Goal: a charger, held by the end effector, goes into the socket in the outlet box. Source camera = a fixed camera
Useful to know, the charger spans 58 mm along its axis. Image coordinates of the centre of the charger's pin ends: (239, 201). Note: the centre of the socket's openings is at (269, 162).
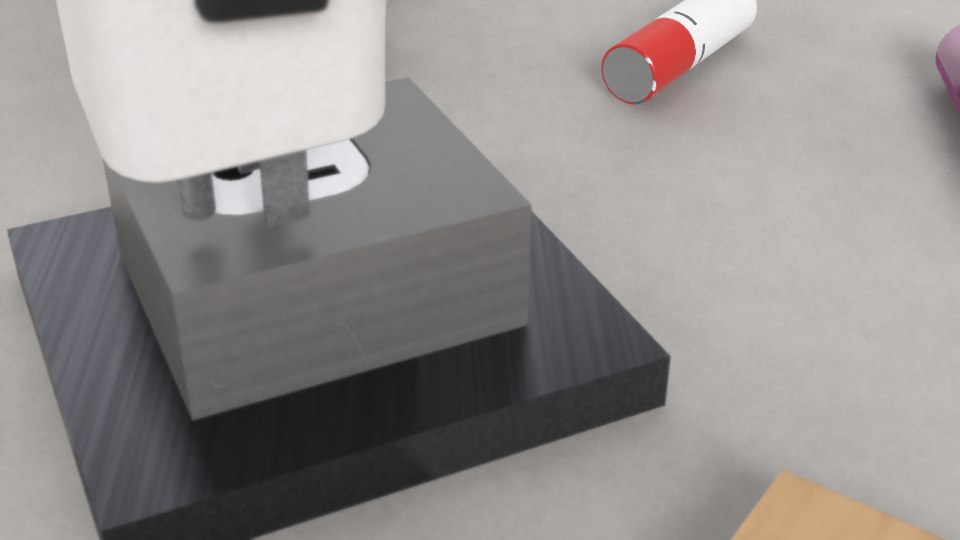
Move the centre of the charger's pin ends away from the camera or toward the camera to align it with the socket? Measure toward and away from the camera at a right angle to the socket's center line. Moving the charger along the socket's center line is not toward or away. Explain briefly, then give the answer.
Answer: Tip at (239, 201), socket at (269, 162)
Gap along the axis ≈ 3.6 mm
Pushed straight in, it lands at (241, 222)
Its miss has a component of 57.2 px toward the camera
Scale that way ≈ 3.35 px/mm
Offset = 57.2 / 3.35 = 17.1 mm
Answer: Away
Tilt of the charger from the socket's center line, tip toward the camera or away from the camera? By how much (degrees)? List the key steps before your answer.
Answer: Tip at (239, 201)
20 mm back along its center line: (227, 89)
If it were straight, that would be at (224, 76)
The difference has a component of 11.6 px toward the camera
At about 3.25 px/mm, that's 11.6 / 3.25 = 3.6 mm
Its top leans asin(3.6 / 20) = 10° that way, so its tip points away from the camera
Answer: Away, 10 deg
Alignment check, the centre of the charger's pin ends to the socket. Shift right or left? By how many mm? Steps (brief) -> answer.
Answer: Tip at (239, 201), socket at (269, 162)
Gap along the axis ≈ 3.6 mm
Pushed straight in, it lands at (241, 222)
Its miss has a component of 33.9 px left
Scale that way ≈ 6.67 px/mm
Offset = 33.9 / 6.67 = 5.1 mm
Answer: Right, 5.1 mm
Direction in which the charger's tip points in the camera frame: [-0.05, 0.71, 0.70]
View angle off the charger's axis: 49 deg
